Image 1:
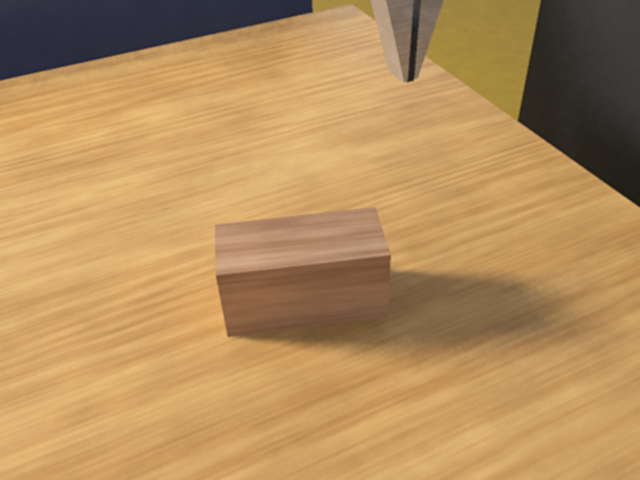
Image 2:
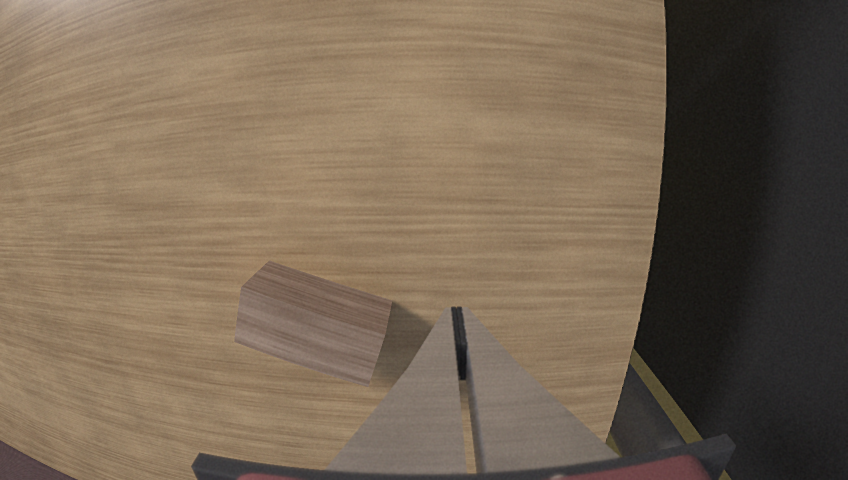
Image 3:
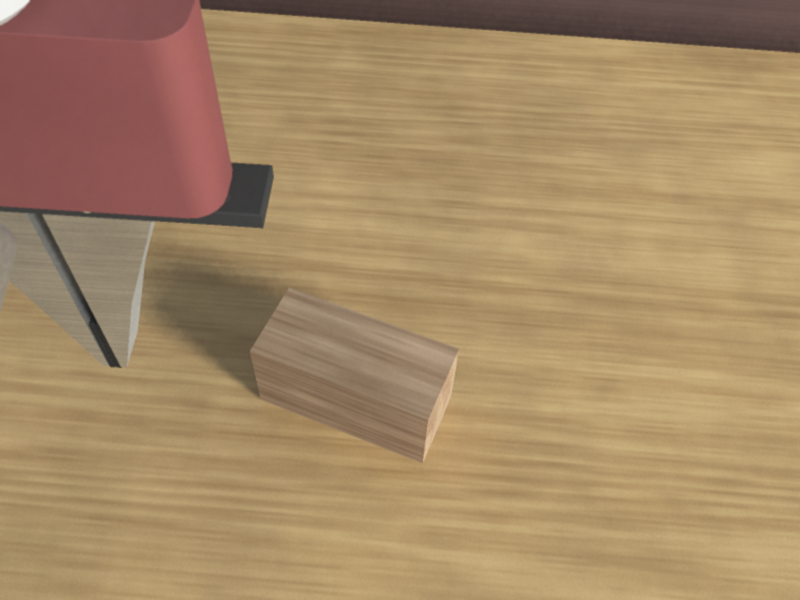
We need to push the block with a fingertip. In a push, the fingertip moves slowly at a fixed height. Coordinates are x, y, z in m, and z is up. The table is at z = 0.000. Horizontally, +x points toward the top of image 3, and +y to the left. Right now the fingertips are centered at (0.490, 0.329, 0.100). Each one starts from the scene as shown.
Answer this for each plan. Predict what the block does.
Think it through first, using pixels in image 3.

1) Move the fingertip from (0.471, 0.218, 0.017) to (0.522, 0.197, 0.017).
Center of mass: (355, 375)
Path: (404, 484) to (446, 387)
Looking along the push, its line passes 0.042 m right of the center of mass.
Pushing on the right turns it counterclockwise.
Answer: It slides, and turns counterclockwise by about 40° (seen from above).

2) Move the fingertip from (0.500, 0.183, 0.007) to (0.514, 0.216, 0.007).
Center of mass: (355, 375)
Path: (474, 437) to (407, 411)
The line of the push goes through the center of mass.
That leaves almost no lever to turn it.
Answer: It slides along with almost no turn.
